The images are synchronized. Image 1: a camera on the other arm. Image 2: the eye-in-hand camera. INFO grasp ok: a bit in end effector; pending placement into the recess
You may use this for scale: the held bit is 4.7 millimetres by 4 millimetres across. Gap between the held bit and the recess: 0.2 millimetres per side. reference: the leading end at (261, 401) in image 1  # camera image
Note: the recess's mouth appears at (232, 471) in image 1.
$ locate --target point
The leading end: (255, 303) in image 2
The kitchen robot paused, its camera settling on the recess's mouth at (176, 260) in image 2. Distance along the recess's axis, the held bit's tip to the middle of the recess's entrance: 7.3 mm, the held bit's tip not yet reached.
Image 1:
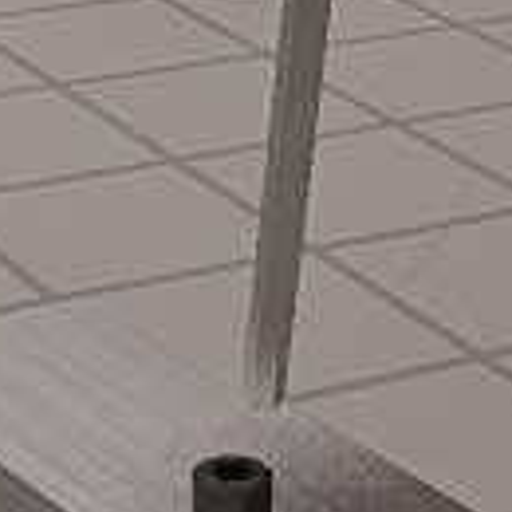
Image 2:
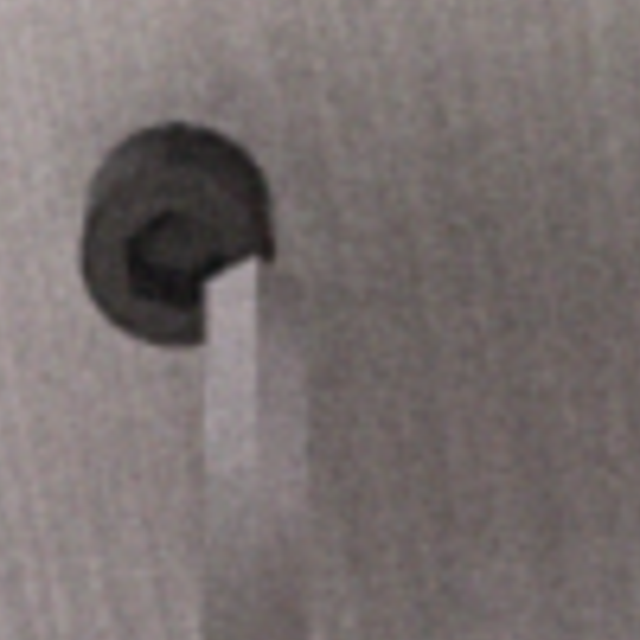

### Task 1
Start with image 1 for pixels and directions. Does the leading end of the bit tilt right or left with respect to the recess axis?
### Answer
left
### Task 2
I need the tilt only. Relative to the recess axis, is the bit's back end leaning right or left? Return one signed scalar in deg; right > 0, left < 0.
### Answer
4
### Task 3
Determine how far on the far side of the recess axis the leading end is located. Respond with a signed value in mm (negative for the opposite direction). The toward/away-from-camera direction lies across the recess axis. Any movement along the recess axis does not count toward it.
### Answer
2.3
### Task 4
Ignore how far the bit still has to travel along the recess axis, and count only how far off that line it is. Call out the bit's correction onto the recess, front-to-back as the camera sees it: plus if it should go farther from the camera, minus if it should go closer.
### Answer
-2.3 mm
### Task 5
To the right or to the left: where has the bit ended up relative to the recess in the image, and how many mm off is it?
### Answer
To the right, 2.8 mm
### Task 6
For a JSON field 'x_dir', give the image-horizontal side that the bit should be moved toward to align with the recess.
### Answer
left
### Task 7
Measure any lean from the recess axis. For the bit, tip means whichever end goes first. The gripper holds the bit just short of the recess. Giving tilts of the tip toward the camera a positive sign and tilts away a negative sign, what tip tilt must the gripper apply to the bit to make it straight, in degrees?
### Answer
+7°
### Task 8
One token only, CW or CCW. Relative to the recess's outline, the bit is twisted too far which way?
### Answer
CW
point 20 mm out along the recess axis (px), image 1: (238, 297)
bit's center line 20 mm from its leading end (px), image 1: (280, 235)
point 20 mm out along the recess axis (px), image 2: (168, 427)
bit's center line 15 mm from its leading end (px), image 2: (255, 479)
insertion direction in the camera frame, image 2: [0.00, -0.38, 0.93]
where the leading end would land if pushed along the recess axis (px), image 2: (255, 247)
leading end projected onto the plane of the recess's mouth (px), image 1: (259, 463)
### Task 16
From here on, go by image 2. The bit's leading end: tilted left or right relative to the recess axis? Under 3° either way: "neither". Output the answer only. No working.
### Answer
neither
